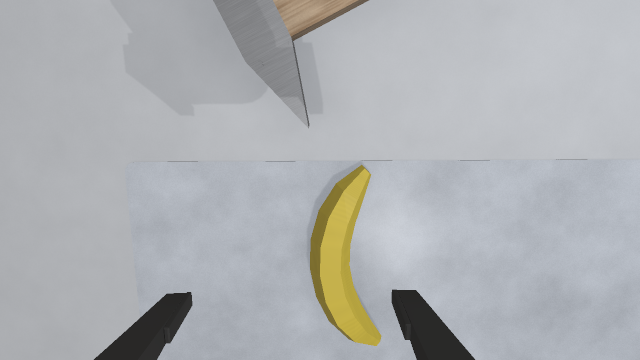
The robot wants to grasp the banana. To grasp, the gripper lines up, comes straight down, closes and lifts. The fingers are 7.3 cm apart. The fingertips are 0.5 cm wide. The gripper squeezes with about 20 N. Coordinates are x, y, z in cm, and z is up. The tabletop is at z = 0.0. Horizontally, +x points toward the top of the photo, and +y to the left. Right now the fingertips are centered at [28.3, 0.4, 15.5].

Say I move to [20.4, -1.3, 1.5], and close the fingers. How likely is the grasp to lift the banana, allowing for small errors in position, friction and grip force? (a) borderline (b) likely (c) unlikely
a

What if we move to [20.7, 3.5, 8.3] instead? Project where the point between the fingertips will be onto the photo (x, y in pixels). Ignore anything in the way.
[247, 358]

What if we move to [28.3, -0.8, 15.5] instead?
[324, 297]
